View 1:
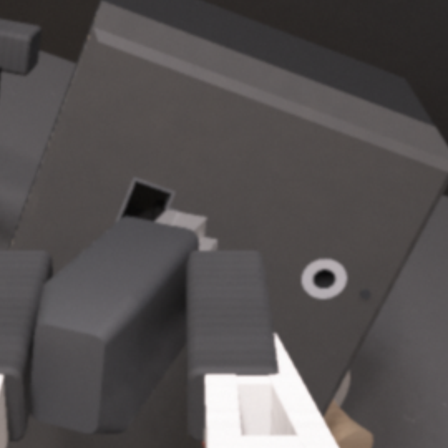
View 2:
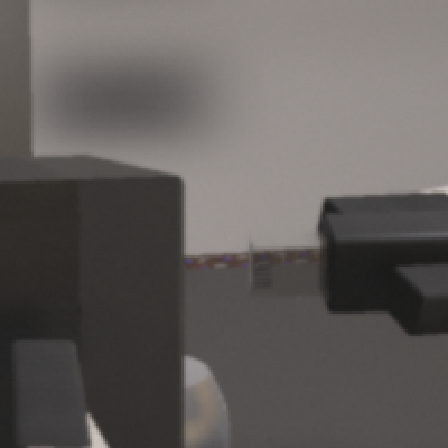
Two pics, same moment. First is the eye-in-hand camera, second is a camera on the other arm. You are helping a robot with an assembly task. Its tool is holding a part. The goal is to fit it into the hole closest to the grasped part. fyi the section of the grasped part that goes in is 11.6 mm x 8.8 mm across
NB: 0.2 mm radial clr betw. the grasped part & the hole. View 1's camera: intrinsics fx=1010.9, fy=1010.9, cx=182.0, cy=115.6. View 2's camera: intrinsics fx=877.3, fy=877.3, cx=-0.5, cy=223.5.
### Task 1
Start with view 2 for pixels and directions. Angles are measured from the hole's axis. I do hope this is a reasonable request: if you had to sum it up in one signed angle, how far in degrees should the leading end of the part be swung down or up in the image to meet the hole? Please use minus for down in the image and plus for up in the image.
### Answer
-2°

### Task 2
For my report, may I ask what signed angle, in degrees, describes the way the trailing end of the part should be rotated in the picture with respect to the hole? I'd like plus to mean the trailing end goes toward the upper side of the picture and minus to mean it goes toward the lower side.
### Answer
+2°

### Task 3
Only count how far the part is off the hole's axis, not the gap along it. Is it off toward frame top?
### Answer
Yes

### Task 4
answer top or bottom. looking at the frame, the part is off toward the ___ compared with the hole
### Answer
top

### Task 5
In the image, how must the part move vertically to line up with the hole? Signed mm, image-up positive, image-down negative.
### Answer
-9 mm

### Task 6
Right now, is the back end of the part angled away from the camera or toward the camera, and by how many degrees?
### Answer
Toward the camera, 18 degrees

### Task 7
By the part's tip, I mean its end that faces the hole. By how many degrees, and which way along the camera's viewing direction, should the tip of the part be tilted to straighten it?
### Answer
18° toward the camera

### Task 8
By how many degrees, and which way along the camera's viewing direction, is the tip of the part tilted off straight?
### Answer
18° away from the camera

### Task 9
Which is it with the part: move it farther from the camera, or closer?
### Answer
Move it closer to the camera, 3 mm.
